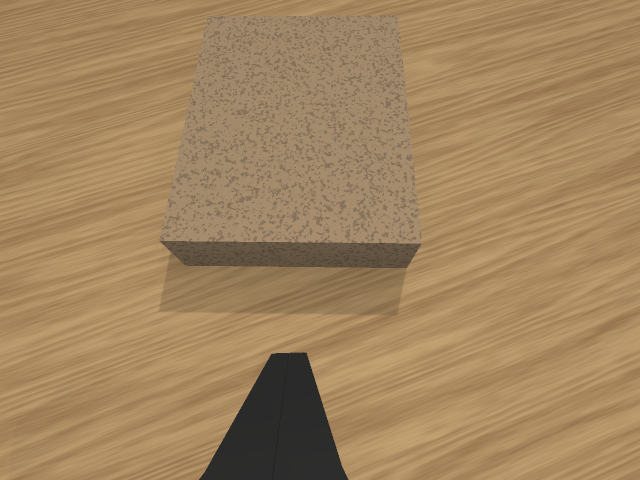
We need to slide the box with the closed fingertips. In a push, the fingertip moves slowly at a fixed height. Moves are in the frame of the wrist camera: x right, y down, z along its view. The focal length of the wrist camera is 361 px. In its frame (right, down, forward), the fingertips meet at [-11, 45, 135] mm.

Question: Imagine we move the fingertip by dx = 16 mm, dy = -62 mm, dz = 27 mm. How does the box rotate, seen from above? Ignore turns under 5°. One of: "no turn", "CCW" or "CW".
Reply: CCW
